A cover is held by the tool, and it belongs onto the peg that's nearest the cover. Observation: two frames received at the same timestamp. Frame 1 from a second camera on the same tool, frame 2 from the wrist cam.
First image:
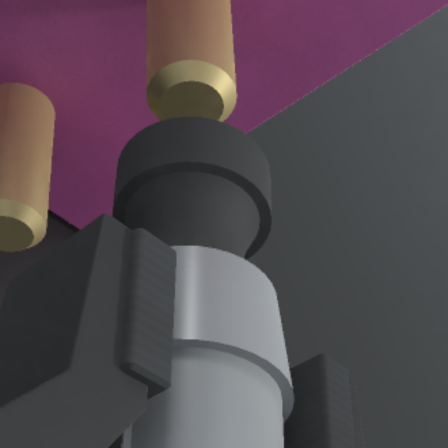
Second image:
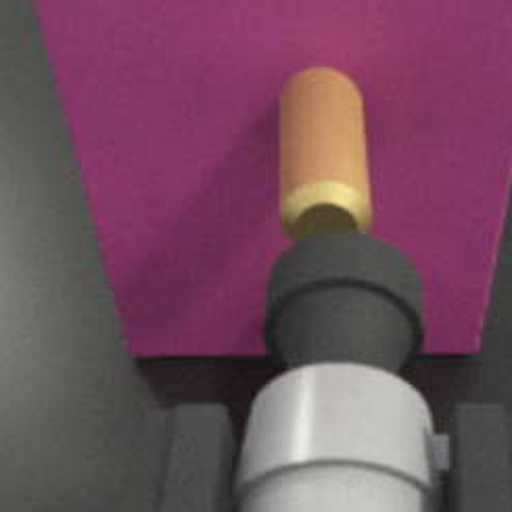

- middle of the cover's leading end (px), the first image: (193, 176)
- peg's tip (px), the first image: (192, 106)
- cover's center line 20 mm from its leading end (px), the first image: (190, 283)
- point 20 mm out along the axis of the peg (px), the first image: (195, 209)
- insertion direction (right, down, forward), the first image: [-0.06, -0.87, 0.50]
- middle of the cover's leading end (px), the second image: (345, 292)
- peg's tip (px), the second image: (326, 229)
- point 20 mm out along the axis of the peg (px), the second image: (331, 328)
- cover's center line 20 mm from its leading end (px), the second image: (341, 401)
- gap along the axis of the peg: 10.9 mm
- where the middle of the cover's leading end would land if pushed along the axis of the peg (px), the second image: (342, 240)
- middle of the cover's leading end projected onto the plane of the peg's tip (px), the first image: (192, 122)
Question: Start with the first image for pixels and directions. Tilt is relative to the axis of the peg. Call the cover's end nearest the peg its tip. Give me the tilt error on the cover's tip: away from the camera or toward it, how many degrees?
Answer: Away from the camera, 2°
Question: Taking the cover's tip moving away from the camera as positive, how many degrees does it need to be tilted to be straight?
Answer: -2°
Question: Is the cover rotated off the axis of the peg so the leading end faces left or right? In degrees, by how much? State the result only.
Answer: 3° right
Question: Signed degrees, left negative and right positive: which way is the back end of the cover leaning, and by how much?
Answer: -3°
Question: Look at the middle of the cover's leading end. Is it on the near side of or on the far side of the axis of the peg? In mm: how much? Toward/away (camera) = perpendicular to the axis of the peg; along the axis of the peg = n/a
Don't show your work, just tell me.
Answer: 3.1 mm to the far side
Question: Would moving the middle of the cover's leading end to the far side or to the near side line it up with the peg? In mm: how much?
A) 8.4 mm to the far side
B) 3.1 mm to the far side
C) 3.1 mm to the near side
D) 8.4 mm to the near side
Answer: C
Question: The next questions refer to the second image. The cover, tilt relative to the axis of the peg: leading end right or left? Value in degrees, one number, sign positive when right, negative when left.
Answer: 4
